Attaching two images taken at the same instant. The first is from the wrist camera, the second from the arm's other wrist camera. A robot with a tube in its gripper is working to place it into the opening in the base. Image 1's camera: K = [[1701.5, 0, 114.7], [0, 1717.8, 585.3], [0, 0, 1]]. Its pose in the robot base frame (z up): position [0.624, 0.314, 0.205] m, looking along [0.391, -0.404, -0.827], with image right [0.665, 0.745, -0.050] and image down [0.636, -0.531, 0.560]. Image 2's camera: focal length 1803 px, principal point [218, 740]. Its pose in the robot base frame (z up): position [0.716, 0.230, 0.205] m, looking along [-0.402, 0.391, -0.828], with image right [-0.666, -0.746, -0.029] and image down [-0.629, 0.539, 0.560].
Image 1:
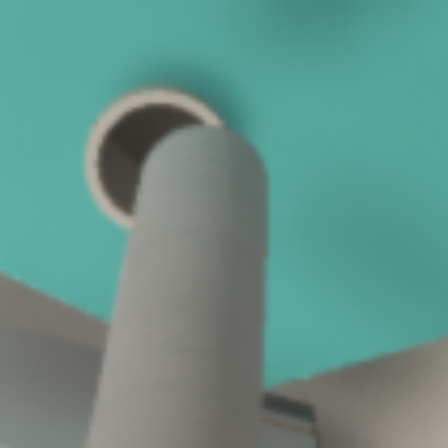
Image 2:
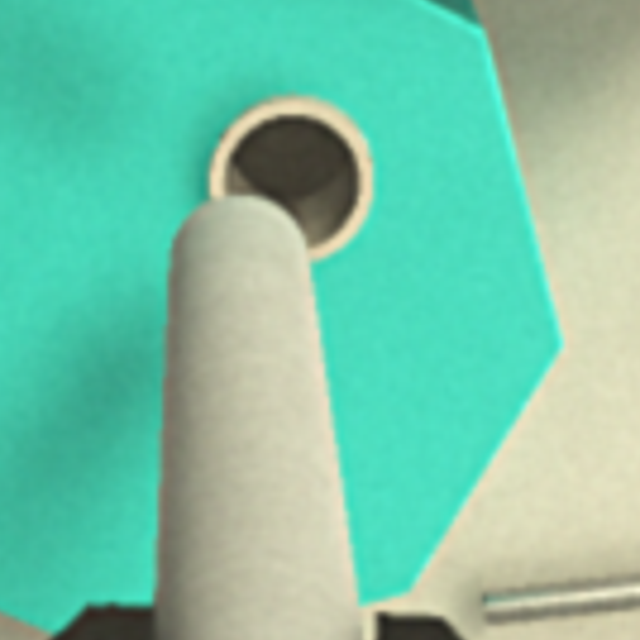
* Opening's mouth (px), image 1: [159, 165]
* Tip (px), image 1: [205, 188]
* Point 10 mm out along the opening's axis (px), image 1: [156, 198]
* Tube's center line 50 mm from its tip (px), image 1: [177, 422]
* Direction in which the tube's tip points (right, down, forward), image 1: [0.09, -0.56, 0.82]
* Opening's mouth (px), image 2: [291, 184]
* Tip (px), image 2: [238, 264]
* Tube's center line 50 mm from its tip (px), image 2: [250, 496]
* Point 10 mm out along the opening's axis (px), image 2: [292, 215]
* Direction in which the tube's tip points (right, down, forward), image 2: [-0.01, -0.56, 0.83]
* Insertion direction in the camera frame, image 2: [0.03, -0.56, 0.83]
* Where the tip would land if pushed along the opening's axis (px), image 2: [241, 214]
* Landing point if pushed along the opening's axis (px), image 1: [205, 138]

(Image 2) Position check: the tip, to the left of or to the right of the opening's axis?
Left

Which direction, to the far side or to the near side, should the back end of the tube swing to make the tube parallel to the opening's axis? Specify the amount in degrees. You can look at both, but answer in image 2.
0°

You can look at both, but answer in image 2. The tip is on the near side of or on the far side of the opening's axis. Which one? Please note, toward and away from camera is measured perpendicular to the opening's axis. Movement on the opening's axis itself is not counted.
Far side

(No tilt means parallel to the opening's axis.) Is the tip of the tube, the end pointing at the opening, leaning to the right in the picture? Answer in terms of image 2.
No

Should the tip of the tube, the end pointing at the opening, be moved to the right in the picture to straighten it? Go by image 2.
Yes

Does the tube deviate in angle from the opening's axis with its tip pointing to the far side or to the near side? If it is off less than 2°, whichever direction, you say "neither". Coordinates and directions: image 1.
neither
